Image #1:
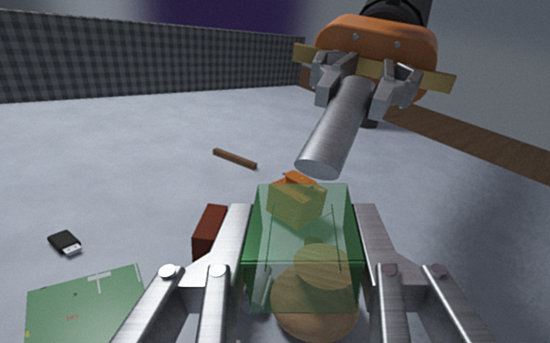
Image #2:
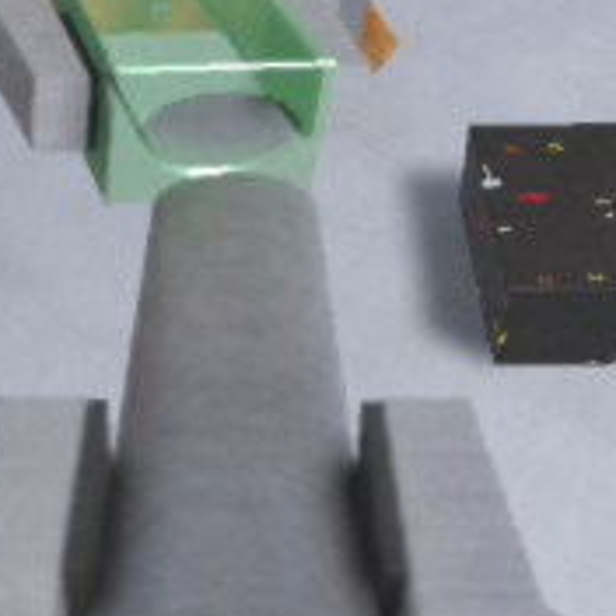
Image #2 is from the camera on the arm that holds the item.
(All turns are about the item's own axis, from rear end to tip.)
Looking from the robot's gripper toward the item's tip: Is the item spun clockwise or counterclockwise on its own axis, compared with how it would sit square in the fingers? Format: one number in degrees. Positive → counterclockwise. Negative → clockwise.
0
